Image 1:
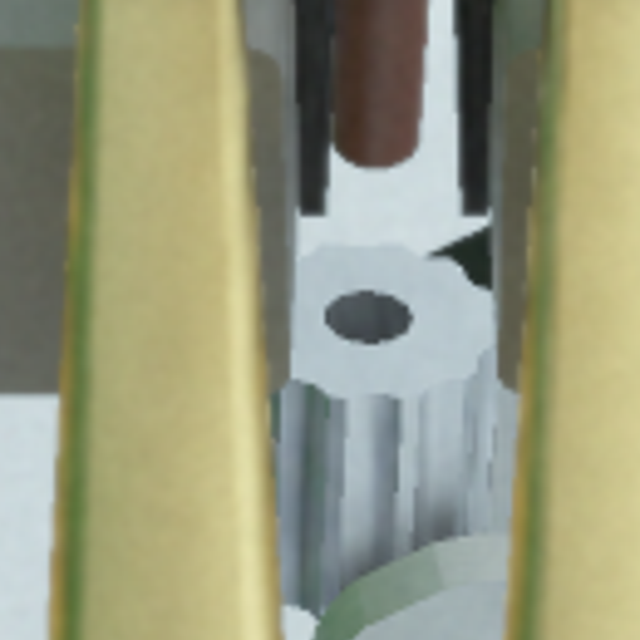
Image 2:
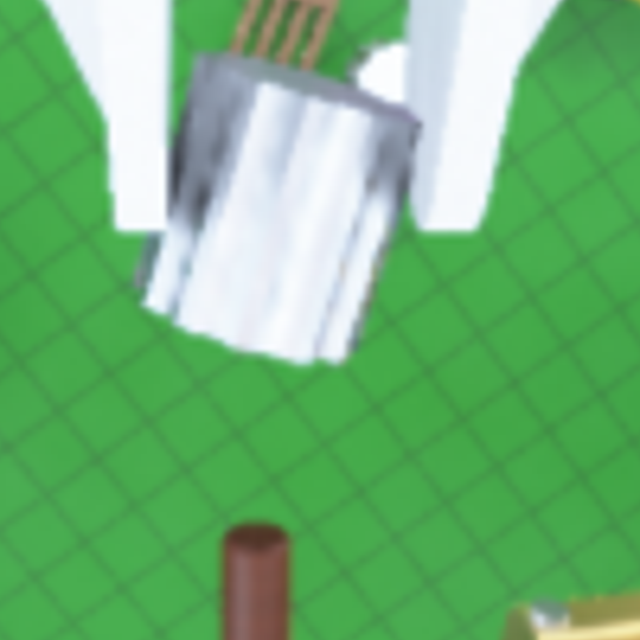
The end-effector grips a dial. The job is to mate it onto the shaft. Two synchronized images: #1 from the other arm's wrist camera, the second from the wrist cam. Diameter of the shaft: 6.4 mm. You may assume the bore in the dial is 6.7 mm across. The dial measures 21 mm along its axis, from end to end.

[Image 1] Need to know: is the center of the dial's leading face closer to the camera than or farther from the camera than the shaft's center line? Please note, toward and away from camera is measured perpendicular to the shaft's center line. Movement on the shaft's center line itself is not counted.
farther
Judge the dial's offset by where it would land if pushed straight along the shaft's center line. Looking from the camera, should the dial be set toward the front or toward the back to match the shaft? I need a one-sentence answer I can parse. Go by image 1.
It should be set toward the front.
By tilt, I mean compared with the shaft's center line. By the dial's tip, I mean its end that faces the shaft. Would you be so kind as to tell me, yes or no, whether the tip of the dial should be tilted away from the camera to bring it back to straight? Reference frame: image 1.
No
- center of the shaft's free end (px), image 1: x=374, y=139
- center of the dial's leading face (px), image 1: x=368, y=317
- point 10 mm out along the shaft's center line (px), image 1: x=370, y=234
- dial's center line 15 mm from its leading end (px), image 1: x=361, y=478
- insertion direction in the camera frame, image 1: [0.04, -0.76, -0.65]
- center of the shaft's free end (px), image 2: x=257, y=534
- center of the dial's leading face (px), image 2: x=244, y=316
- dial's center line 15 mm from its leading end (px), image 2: x=294, y=150
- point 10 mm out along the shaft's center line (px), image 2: x=258, y=433
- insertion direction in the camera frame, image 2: [0.00, 0.95, 0.30]
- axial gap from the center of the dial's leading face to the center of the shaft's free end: 21.3 mm
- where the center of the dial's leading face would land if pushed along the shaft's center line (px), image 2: x=241, y=537
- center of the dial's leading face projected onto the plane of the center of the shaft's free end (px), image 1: x=377, y=123
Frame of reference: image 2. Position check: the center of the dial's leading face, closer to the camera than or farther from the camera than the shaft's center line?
closer
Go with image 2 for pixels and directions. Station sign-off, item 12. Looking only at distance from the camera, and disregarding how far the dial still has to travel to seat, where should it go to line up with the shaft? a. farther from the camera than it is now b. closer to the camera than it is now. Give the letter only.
a
